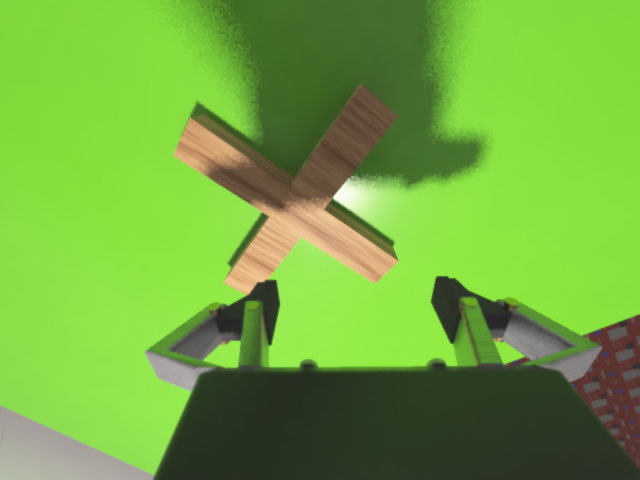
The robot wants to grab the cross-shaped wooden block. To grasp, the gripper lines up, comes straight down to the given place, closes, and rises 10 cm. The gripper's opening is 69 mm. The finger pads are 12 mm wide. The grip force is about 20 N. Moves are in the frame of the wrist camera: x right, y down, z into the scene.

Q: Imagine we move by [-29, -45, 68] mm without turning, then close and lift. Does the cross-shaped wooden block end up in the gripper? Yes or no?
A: Yes

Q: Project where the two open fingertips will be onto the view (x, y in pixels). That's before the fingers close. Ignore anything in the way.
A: [252, 209] and [351, 206]
